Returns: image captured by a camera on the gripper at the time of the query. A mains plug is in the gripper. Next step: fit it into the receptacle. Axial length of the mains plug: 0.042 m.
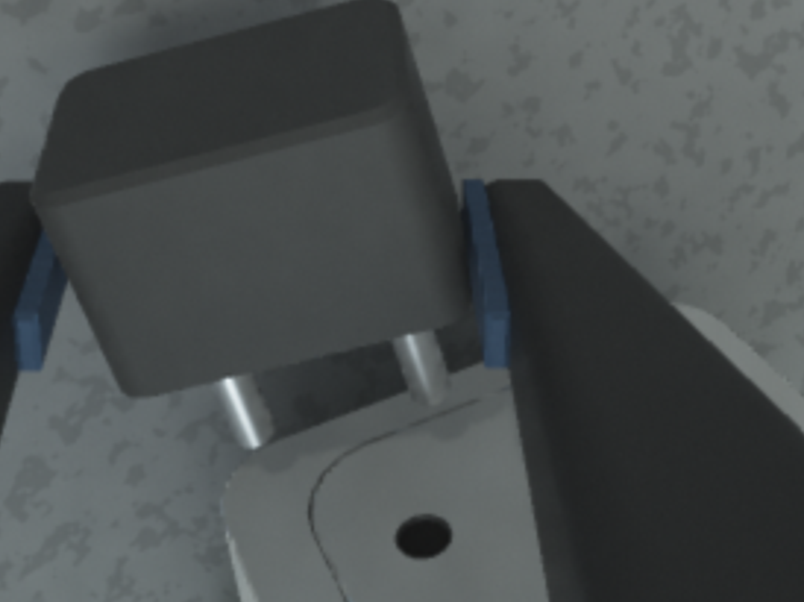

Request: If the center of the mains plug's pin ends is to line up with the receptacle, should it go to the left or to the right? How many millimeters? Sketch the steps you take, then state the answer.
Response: Leading end at x=343, y=414, receptacle at x=506, y=501
Gap along the axis ≈ 11.1 mm
Pushed straight in, it lands at x=359, y=498
Its miss has a component of 145.1 px to the left
Scale that way ≈ 9.51 px/mm
Offset = 145.1 / 9.51 = 15.3 mm
So: 15.3 mm right
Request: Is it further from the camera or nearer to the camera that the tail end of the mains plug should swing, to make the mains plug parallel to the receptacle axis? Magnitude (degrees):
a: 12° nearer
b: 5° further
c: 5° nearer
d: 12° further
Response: b
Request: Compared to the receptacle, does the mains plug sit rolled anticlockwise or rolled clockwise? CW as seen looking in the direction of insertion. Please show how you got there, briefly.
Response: Across its leading end, its midline runs from x=237, y=439 to x=451, y=388
Matched to the receptacle, that would run from x=242, y=467 to x=441, y=362
So it's rolled about 20° clockwise
So: clockwise
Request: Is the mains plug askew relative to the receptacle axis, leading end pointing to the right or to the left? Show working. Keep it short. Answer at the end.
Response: Leading end at x=343, y=414
30 mm back along its center line: x=256, y=186
If it were straight, that would be at x=297, y=163
The difference has a component of 43.0 px to the left
At about 10.42 px/mm, that's 43.0 / 10.42 = 4.1 mm
Its tail end leans asin(4.1 / 30) = 8° that way, so its leading end points to the right
So: right
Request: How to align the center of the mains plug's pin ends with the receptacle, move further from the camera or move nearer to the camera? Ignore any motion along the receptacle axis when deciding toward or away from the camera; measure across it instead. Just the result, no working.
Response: nearer
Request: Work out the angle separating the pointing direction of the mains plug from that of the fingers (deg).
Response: 84
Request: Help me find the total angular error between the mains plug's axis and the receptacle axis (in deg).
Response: 9
